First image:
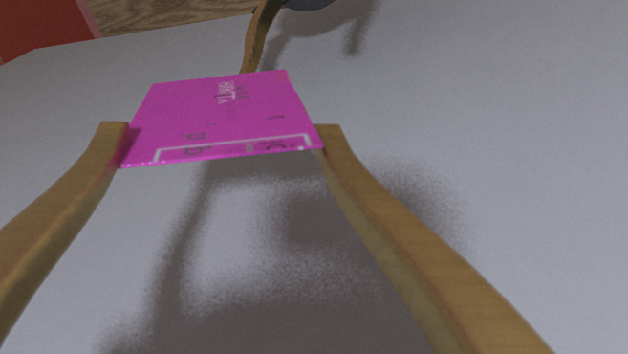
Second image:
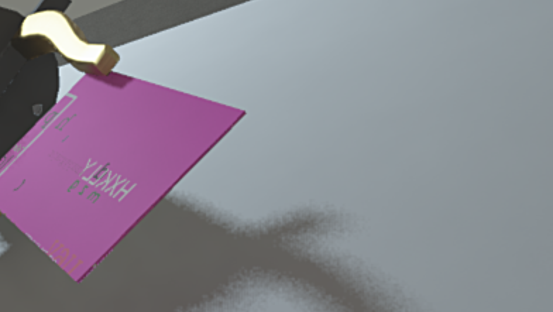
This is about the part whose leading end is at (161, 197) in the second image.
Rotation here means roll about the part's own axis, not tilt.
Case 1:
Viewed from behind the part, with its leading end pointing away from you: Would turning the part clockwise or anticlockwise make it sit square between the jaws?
clockwise
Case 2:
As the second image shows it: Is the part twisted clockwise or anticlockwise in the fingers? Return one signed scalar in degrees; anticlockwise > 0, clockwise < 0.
-7
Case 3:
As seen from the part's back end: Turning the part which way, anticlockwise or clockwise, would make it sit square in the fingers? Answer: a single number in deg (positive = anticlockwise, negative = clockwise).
-7
